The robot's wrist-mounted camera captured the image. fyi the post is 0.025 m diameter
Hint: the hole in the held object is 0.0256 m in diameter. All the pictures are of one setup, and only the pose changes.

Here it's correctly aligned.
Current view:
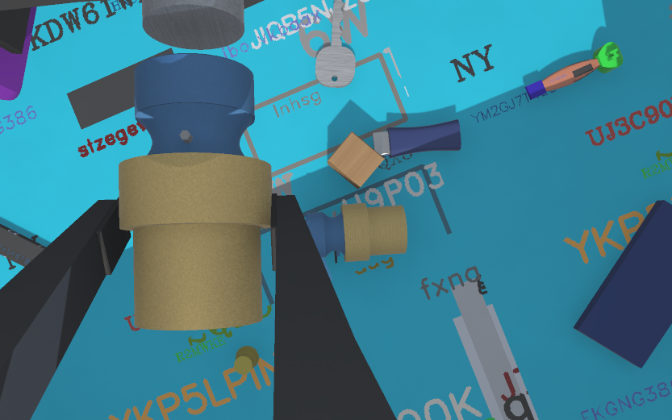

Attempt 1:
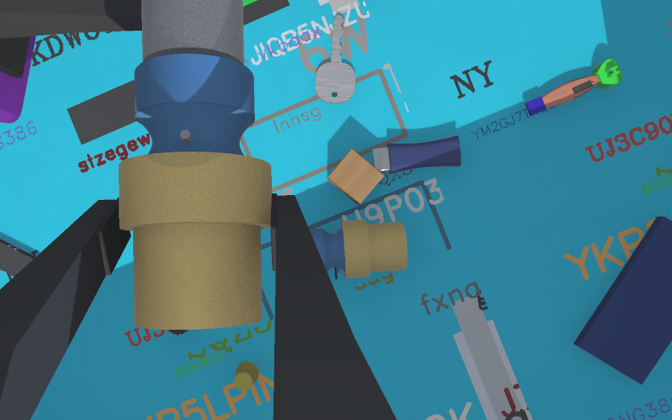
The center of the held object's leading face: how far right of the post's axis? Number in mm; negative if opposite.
0.2
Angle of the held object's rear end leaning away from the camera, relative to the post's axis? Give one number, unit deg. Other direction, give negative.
0
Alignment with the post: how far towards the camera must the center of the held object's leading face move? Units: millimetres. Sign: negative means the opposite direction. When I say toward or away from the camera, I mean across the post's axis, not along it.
-0.1
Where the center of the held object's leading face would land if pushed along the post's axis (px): (195, 68)

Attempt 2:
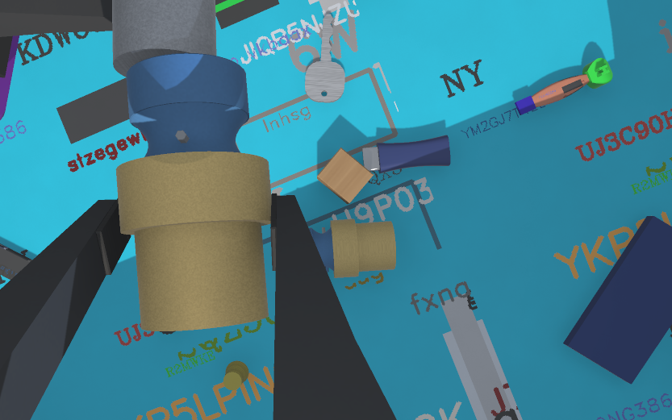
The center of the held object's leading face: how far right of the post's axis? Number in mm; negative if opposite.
5.1
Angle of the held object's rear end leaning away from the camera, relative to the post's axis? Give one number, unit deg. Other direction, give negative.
-1
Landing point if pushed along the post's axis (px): (187, 69)

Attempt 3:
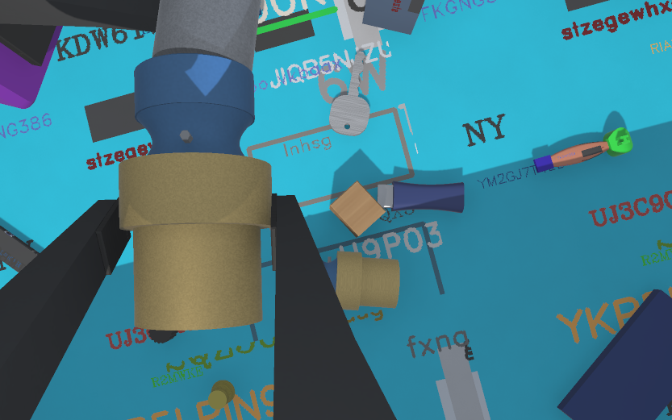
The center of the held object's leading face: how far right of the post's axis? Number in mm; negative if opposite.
-1.6
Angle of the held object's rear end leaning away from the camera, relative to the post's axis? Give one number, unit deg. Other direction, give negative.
2
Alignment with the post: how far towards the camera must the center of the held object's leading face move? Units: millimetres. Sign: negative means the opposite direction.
-1.8
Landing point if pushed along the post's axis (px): (196, 67)

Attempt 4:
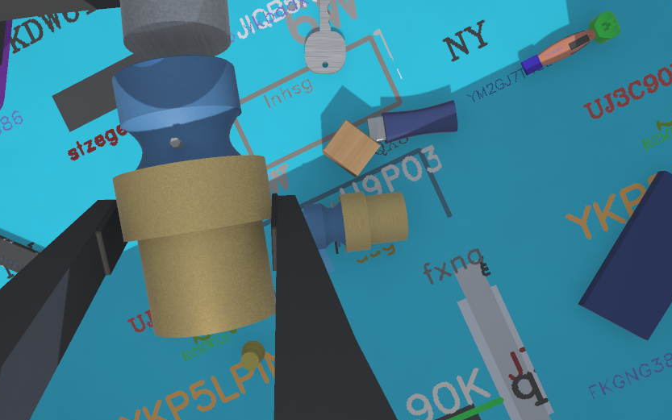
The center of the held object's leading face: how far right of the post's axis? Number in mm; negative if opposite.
-1.6
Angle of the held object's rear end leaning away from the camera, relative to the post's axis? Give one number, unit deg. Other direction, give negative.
2
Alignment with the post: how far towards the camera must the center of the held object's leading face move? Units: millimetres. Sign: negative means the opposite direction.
2.5
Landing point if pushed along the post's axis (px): (172, 47)

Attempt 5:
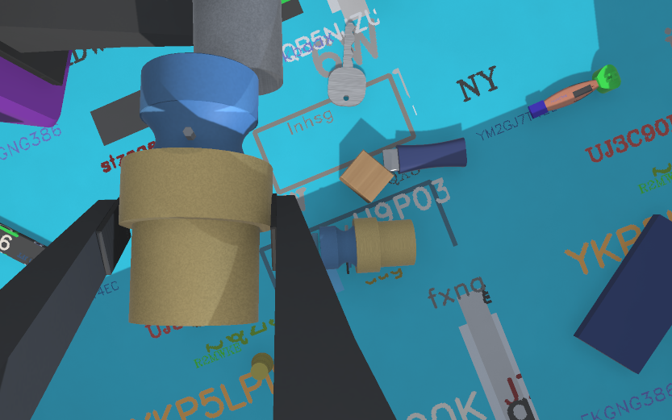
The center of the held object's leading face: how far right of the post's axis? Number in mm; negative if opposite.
-10.1
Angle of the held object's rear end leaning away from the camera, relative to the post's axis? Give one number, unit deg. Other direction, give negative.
-3
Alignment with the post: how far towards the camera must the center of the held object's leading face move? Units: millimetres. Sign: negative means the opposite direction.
-13.8
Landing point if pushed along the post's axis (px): (200, 63)
